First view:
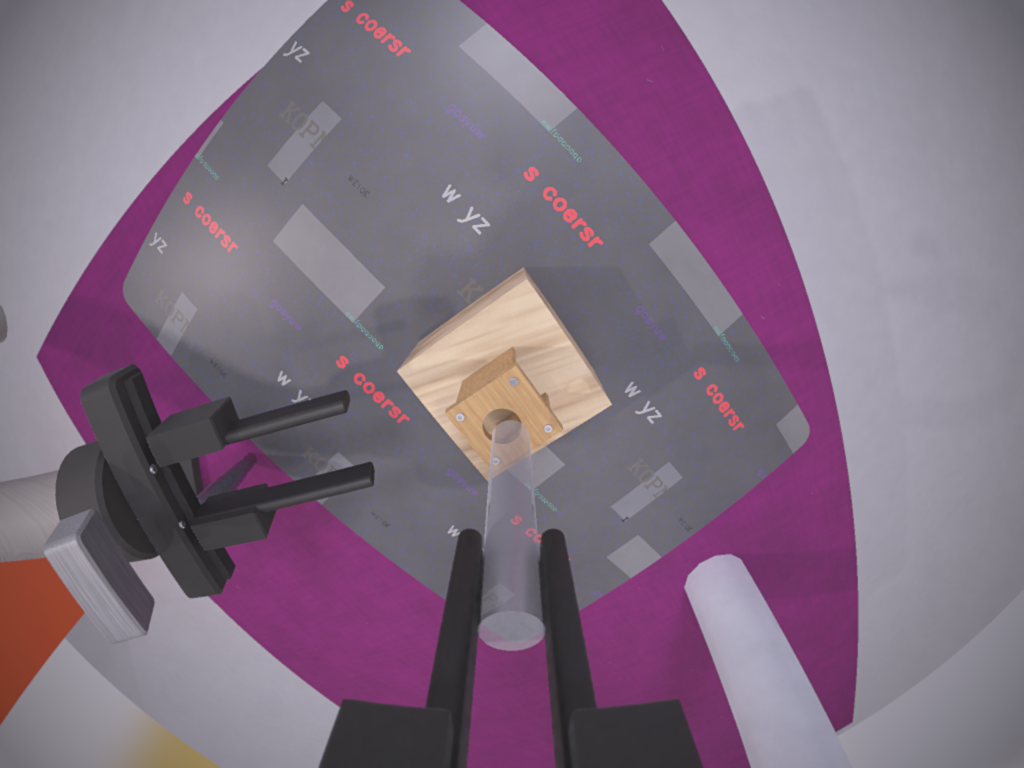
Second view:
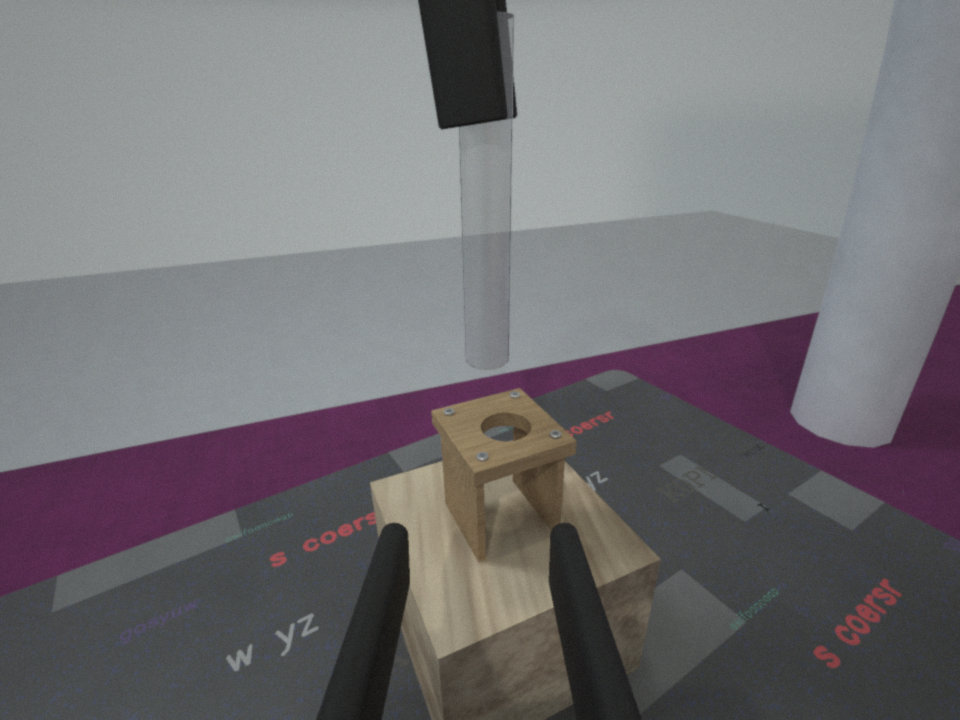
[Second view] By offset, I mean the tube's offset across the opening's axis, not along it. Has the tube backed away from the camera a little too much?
Yes

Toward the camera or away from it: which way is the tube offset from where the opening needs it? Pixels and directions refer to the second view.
Away

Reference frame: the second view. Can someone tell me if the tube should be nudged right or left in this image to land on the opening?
It should be nudged right.
